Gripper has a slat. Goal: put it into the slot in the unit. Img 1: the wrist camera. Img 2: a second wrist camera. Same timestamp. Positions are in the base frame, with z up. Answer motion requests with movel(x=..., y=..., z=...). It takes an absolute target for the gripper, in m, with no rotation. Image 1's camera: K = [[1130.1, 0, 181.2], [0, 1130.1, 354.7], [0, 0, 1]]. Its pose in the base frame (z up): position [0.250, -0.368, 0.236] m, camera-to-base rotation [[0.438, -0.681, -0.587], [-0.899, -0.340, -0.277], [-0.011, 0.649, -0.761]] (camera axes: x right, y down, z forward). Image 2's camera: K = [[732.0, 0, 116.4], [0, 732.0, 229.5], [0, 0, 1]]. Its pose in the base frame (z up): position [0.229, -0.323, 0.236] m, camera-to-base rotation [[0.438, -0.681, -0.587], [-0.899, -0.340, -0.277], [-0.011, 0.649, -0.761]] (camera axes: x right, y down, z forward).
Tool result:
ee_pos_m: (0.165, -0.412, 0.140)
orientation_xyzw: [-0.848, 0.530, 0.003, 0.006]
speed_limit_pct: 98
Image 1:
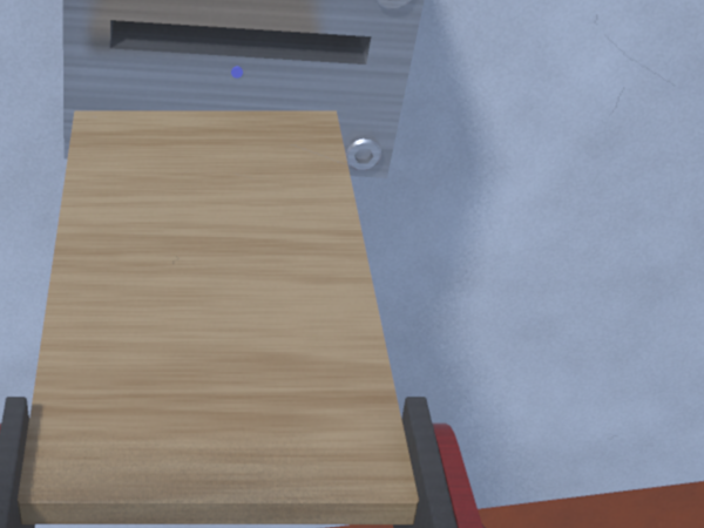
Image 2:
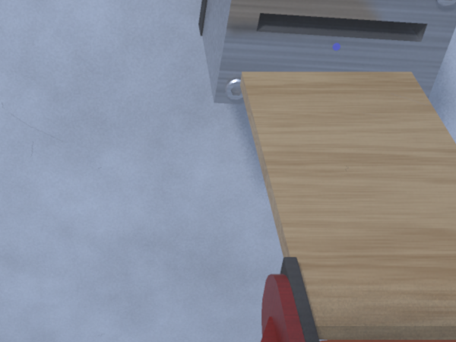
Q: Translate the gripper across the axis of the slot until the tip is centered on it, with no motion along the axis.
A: movel(x=0.174, y=-0.414, z=0.140)
